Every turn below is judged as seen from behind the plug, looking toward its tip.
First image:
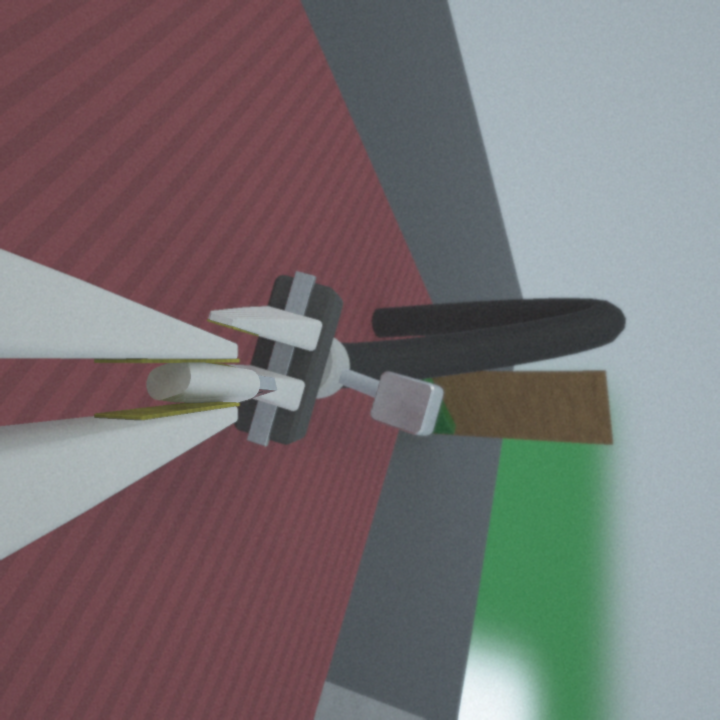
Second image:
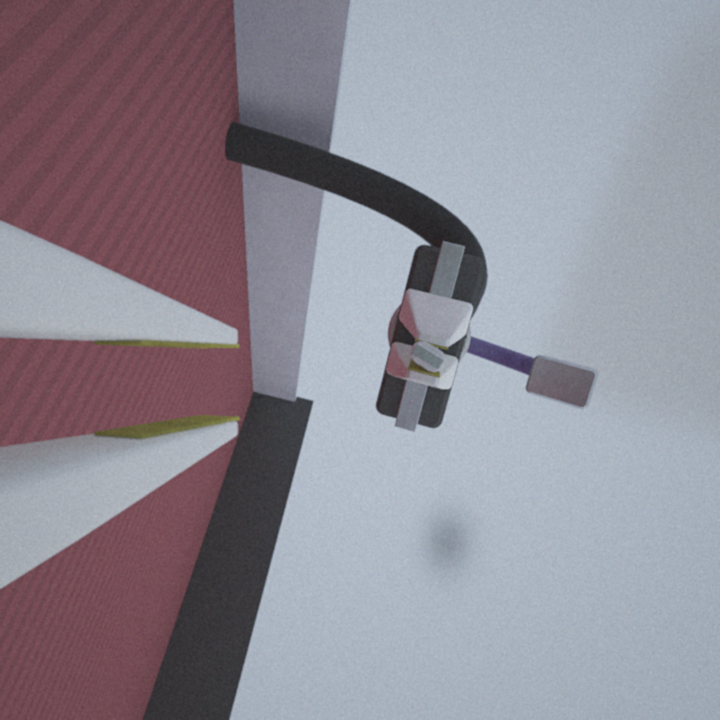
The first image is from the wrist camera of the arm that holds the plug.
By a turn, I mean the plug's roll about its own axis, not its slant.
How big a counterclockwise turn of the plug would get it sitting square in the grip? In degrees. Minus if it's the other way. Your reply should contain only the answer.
-17
